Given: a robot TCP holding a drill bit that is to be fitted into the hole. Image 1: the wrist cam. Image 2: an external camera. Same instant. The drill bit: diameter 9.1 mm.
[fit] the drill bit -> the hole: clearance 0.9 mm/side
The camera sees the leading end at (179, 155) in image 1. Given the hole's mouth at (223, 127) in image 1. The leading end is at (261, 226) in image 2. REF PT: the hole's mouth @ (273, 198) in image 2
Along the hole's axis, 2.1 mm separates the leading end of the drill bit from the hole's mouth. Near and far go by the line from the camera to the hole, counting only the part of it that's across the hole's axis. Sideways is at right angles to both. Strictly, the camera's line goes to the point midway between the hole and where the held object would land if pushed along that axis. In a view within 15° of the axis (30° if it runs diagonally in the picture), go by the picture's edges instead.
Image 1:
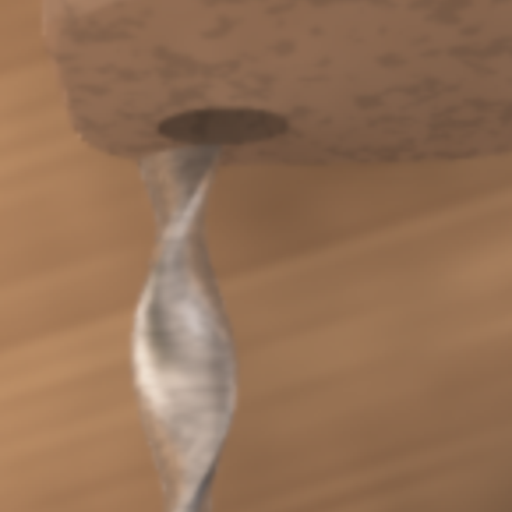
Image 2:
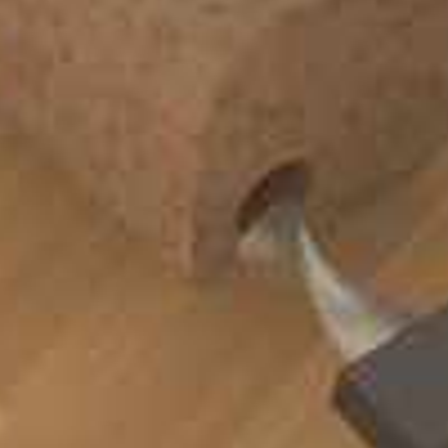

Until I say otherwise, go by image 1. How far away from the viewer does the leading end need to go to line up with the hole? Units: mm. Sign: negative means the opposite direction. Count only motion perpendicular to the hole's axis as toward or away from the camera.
0
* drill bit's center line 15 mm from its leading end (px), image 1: (183, 341)
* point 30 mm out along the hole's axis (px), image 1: (230, 495)
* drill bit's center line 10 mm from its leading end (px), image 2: (322, 283)
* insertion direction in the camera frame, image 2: [-0.60, -0.60, 0.54]
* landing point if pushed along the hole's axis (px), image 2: (248, 214)
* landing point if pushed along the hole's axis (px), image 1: (178, 128)

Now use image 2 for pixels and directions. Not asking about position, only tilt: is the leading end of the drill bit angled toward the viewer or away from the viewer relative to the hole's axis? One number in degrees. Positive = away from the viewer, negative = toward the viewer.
-1
